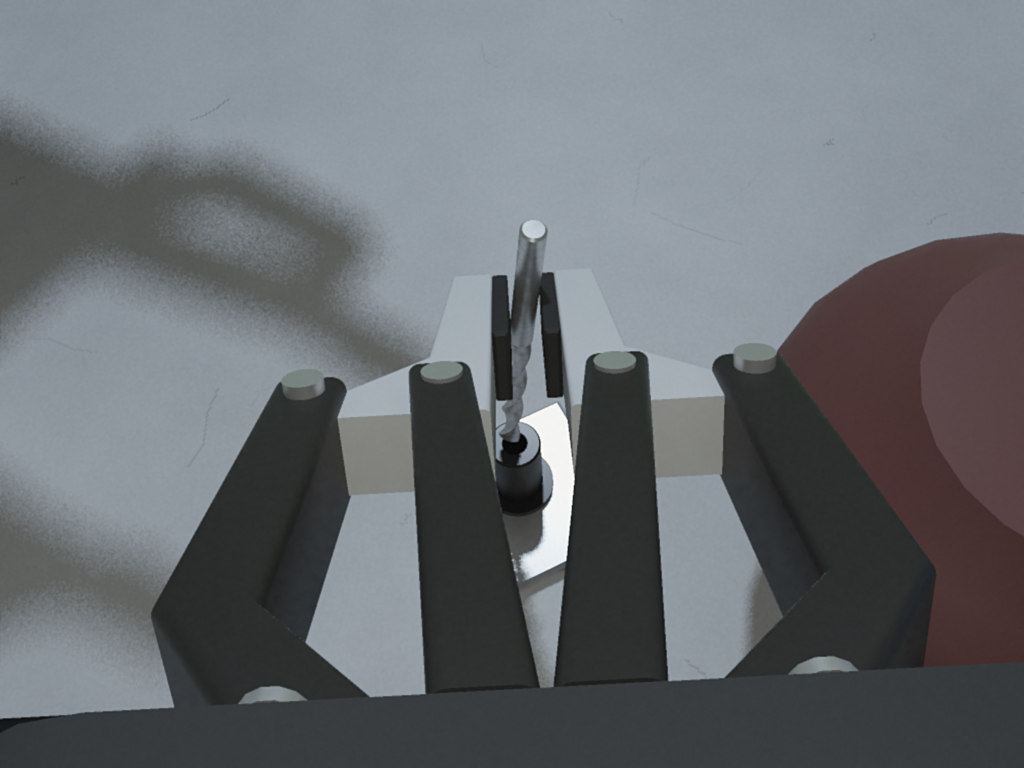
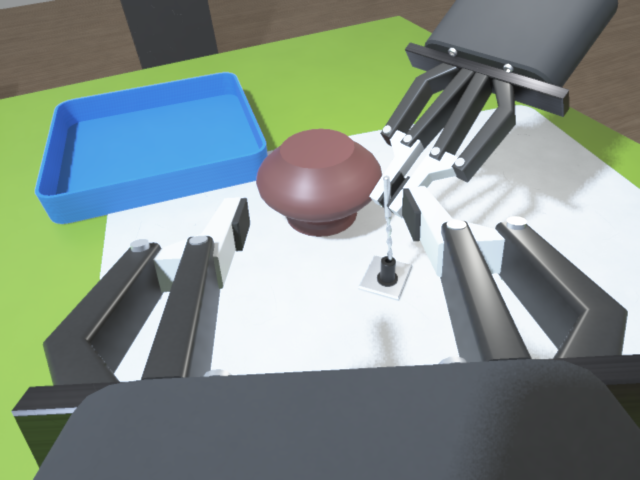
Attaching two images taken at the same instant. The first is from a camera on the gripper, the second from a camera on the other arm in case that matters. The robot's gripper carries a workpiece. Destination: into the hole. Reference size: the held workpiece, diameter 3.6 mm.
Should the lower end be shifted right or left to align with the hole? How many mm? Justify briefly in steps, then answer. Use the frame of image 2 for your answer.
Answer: Lower end at [389, 257], hole at [388, 260]
Gap along the axis ≈ 2.8 mm
Pushed straight in, it lands at [389, 261]
Its miss has a component of 1.2 px right
Scale that way ≈ 1.68 px/mm
Offset = 1.2 / 1.68 = 0.7 mm
Answer: 0.7 mm left
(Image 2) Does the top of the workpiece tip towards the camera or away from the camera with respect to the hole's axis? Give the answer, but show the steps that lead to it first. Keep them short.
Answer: Lower end at [389, 257]
50 mm back along its center line: [386, 186]
If it were straight, that would be at [394, 190]
The difference has a component of 3.5 px away from the camera
At about 1.14 px/mm, that's 3.5 / 1.14 = 3.1 mm
Its top leans asin(3.1 / 50) = 4° that way, so its lower end points towards the camera
Answer: Away
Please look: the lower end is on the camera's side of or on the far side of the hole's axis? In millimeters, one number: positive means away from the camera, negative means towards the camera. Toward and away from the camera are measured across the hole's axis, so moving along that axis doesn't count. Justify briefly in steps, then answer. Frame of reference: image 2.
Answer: Image 2: lower end at [389, 257], hole at [388, 260]
Image 1: lower end at [508, 436], hole at [514, 443]
Let g be the gap along the axis, d the offset away from image 2's camera, and s the offset to the right in image 2
s ≈ 0.7 mm
In image 2 it looks 1.6 mm out along the axis: 0.7 g + 0.71 d = 1.6
In image 1 it looks 1.2 mm out along the axis: 0.45 g - 0.71 d - 0.53 s = 1.2
Solving: g = 2.8 mm, d = -0.5 mm
Answer: -0.5
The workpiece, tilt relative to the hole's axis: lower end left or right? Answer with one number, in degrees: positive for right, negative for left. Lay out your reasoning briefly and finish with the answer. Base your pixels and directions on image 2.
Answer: Lower end at [389, 257]
50 mm back along its center line: [386, 186]
If it were straight, that would be at [394, 190]
The difference has a component of 7.6 px left
At about 1.92 px/mm, that's 7.6 / 1.92 = 4.0 mm
Its top leans asin(4.0 / 50) = 5° that way, so its lower end points right
Answer: 5
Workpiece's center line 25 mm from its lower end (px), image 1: [518, 359]
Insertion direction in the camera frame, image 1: [0.04, 0.50, 0.87]
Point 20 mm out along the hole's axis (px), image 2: [390, 236]
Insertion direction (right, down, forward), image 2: [0.06, 0.73, 0.68]
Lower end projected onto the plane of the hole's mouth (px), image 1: [509, 444]
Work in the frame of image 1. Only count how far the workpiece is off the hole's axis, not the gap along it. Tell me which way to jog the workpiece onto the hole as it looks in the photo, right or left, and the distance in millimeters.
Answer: Right, 0.9 millimeters
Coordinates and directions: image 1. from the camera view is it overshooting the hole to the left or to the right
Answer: to the left
